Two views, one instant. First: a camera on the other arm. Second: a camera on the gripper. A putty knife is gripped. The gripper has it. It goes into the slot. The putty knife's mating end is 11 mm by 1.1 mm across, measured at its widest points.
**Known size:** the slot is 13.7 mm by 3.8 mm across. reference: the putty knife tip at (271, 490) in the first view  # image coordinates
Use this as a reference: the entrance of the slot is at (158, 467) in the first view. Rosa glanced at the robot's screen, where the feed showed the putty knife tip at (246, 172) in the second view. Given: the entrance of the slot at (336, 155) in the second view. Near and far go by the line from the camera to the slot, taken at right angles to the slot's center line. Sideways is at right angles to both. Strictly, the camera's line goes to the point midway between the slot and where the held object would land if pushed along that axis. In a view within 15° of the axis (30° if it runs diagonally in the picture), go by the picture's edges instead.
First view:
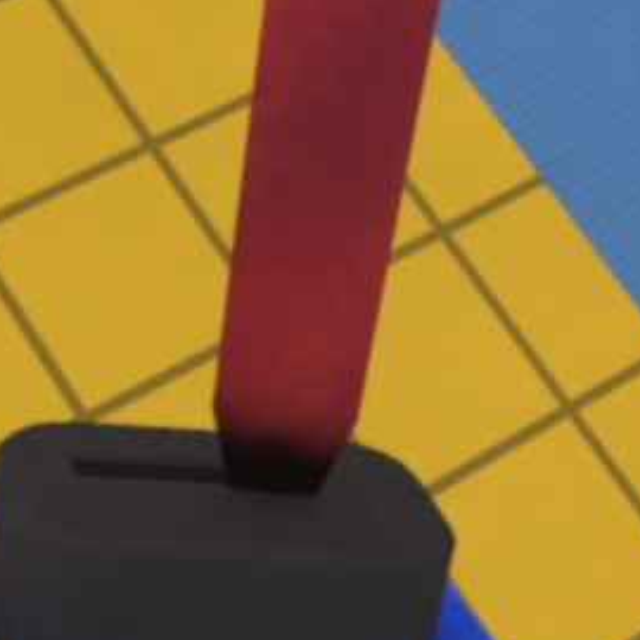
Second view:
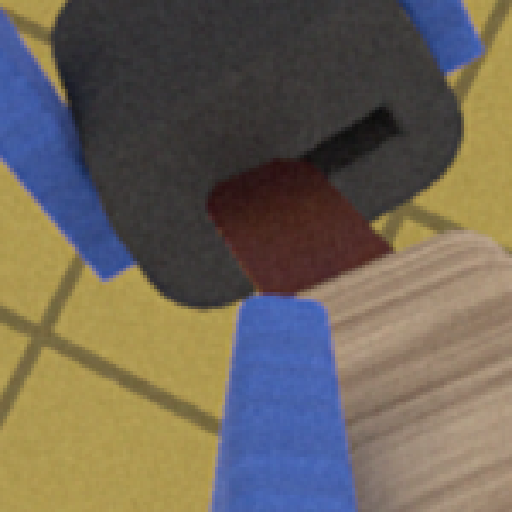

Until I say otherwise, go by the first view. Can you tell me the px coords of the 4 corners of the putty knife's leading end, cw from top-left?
(228, 484), (315, 493), (315, 497), (227, 488)
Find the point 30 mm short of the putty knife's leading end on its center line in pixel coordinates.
(325, 156)
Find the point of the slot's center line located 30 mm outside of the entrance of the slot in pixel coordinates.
(212, 102)
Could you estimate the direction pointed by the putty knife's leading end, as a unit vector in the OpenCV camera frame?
[-0.03, 0.79, 0.61]
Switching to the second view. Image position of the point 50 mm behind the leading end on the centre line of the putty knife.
(340, 290)
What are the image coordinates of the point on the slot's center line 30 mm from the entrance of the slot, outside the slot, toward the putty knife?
(415, 297)
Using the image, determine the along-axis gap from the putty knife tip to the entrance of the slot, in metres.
0.000 m
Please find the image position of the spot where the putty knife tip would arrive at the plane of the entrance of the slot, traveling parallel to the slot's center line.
(246, 171)
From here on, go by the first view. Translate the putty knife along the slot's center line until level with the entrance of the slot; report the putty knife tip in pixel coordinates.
(270, 494)
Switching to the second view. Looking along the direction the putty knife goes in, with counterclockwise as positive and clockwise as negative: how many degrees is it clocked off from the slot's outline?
-10°
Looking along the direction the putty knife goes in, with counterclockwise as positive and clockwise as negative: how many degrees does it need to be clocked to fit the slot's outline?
10°
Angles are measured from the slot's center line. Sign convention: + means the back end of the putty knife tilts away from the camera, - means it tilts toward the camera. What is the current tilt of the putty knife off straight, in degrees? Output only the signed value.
-15
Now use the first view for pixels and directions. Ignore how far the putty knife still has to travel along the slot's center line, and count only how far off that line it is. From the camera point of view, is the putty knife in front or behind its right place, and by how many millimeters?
In front, 2 mm
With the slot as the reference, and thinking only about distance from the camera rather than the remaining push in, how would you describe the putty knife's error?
Closer to the camera than the target
